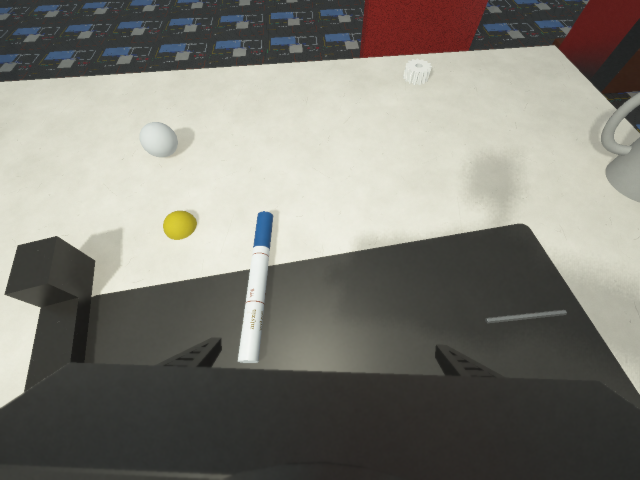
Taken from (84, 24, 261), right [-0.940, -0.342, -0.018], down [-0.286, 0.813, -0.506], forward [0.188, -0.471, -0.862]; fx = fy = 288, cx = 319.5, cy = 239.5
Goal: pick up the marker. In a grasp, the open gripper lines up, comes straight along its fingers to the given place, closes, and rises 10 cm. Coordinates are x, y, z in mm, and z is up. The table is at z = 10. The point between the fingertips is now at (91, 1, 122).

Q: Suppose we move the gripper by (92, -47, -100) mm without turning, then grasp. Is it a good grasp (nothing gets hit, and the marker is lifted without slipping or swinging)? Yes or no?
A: Yes
